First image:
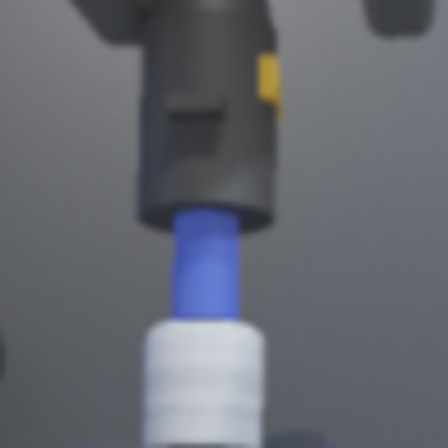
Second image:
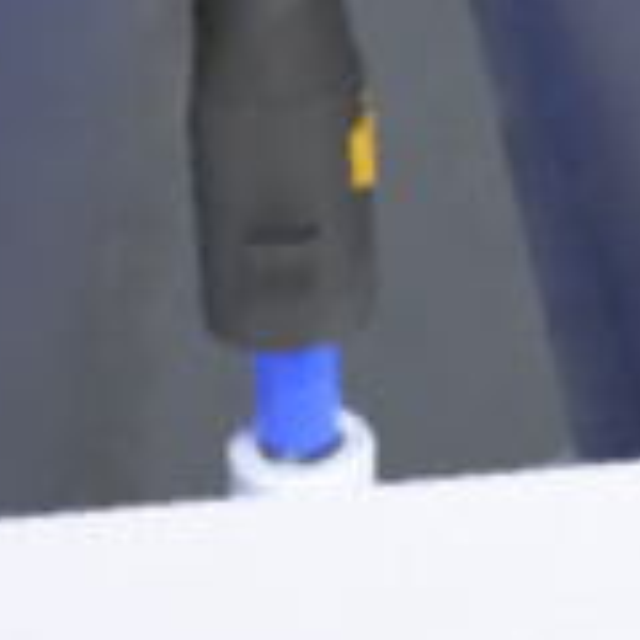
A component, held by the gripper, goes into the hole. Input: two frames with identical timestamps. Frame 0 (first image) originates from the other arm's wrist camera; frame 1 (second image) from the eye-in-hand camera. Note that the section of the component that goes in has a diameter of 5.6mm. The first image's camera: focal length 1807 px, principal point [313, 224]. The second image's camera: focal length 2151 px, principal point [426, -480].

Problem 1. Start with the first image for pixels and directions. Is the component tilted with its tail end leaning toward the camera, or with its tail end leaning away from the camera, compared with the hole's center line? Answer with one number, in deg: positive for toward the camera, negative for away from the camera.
0
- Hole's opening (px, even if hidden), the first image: [204, 332]
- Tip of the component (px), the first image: [204, 324]
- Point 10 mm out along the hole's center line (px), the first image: [206, 221]
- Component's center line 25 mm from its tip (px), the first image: [209, 54]
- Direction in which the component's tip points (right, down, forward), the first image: [0.00, 0.97, -0.26]
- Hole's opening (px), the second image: [300, 440]
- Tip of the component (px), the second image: [300, 431]
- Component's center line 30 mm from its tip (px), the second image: [270, 25]
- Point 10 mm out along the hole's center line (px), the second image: [291, 307]
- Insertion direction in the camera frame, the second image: [0.06, 0.99, 0.15]
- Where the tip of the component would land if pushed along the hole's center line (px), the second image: [300, 441]
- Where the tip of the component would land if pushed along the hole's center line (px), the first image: [204, 332]
